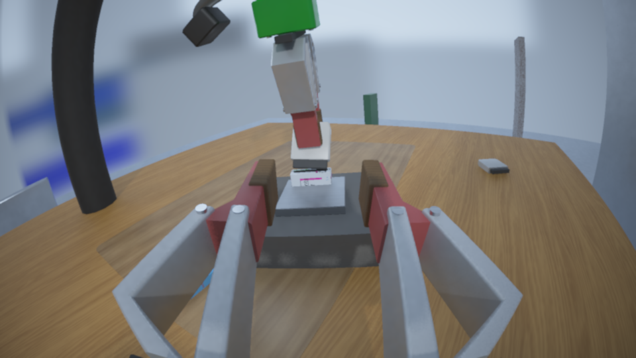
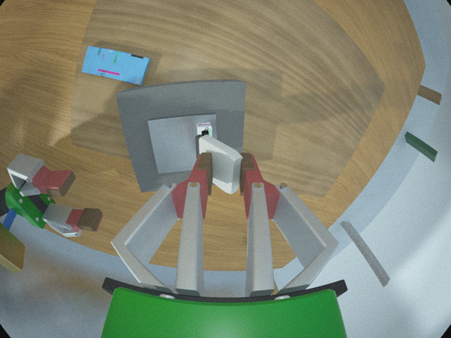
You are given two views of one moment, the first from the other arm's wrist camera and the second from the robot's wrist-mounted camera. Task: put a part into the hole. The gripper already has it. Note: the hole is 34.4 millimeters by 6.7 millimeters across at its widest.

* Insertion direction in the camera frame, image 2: [-0.21, -0.53, 0.82]
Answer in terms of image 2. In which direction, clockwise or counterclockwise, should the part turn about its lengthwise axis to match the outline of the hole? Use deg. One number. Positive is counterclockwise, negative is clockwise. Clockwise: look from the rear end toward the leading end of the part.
0
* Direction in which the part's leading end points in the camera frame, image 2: [-0.71, -0.46, 0.54]
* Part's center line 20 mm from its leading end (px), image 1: [311, 148]
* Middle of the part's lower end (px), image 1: [309, 168]
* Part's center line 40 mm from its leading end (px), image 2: [230, 172]
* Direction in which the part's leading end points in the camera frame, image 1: [-0.05, 0.98, -0.18]
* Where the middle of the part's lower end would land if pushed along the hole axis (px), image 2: [198, 148]
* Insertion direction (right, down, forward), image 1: [0.10, 0.92, 0.37]
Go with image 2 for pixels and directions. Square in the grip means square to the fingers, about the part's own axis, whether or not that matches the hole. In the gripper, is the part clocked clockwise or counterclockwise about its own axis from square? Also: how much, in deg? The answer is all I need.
Clockwise, 4 deg
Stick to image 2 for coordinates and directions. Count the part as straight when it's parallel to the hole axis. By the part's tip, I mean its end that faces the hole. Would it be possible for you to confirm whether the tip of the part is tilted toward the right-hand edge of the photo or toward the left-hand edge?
It is tilted toward the left-hand edge.
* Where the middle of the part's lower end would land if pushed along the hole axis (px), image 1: [310, 173]
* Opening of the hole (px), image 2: [205, 147]
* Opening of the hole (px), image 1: [310, 170]
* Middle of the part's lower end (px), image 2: [198, 151]
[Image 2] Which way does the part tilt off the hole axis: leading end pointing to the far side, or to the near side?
Near side
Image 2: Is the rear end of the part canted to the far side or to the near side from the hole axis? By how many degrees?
Far side, 10 deg
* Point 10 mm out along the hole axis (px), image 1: [309, 161]
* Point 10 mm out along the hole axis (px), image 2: [207, 152]
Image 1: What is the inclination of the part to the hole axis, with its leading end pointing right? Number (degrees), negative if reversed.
-10
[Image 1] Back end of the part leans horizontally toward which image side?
Right
